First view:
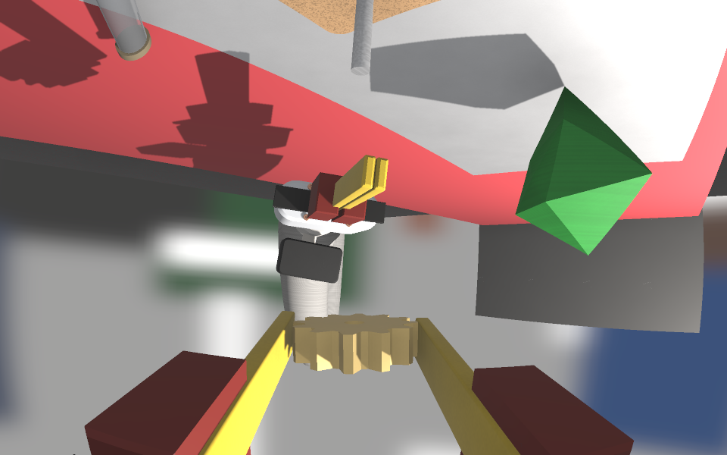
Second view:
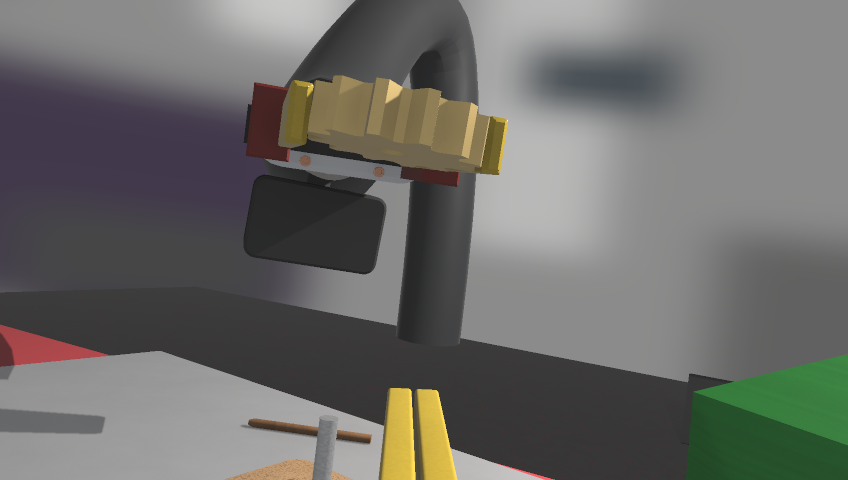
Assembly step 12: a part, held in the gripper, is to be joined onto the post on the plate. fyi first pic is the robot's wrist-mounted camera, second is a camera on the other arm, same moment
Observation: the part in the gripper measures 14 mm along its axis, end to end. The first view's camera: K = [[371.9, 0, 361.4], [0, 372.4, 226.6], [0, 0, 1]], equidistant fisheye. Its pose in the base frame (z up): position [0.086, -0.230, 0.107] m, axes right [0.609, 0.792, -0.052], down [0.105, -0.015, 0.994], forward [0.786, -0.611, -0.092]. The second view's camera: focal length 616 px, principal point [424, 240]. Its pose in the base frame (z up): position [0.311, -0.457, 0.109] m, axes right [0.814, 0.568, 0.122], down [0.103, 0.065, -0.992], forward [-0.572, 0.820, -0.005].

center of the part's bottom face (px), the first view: [354, 322]
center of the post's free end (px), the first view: [360, 71]
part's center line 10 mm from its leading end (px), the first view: [354, 346]
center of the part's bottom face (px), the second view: [393, 152]
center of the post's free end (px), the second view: [329, 418]
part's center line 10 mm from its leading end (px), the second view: [399, 118]
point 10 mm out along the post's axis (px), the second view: [332, 388]
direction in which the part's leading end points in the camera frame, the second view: [-0.18, 0.98, -0.01]
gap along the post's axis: 87.1 mm
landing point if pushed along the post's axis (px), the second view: [355, 458]
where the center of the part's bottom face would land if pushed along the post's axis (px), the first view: [365, 111]
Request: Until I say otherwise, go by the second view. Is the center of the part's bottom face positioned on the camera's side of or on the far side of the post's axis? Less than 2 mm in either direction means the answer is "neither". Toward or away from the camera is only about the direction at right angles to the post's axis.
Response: camera's side
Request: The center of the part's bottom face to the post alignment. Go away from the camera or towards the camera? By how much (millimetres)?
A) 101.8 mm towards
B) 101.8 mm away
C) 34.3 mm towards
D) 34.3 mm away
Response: D
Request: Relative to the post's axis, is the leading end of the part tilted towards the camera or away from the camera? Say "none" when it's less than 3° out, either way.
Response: none
